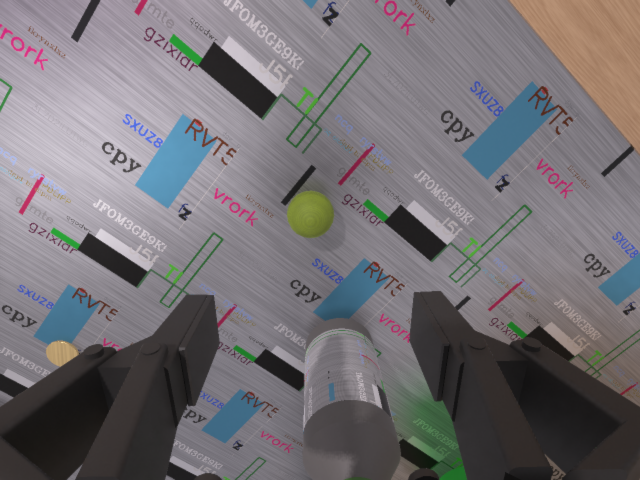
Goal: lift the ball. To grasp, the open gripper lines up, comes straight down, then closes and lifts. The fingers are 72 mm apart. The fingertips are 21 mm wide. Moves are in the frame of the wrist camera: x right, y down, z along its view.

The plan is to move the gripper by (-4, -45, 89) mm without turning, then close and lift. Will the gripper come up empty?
Yes.

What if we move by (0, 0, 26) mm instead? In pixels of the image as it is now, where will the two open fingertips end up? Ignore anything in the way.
(233, 306) and (396, 304)

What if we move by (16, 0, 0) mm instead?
(260, 319) and (453, 316)

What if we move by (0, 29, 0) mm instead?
(217, 398) and (411, 395)

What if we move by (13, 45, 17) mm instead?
(260, 417) and (431, 413)

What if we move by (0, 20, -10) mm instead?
(208, 385) and (418, 381)

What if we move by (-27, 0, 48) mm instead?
(190, 298) and (333, 296)

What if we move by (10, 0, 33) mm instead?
(259, 303) and (414, 301)

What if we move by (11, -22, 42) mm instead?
(264, 255) and (411, 253)
